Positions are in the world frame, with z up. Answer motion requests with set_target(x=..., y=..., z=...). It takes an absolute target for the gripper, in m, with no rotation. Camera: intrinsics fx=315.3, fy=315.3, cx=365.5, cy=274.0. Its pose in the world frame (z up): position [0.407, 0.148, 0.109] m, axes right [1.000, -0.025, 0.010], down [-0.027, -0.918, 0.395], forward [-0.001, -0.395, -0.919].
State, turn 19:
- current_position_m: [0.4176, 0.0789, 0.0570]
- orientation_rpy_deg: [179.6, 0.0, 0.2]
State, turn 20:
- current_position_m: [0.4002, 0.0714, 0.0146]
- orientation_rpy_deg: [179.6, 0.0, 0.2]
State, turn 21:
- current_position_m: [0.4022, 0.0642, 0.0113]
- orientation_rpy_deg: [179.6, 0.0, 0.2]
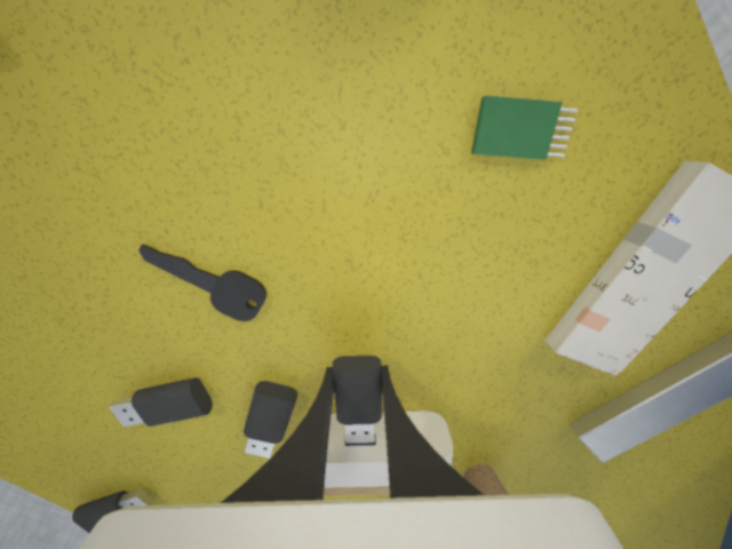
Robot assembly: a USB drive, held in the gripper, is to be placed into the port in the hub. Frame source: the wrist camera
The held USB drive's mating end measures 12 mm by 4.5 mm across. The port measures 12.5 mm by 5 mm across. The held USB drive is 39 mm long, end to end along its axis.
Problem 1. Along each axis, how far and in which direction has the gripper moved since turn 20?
[0.0020, -0.0072, -0.0033]

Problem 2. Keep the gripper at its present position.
set_target(x=0.4022, y=0.0642, z=0.0113)

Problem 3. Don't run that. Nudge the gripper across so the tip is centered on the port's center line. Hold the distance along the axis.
set_target(x=0.4022, y=0.0642, z=0.0112)
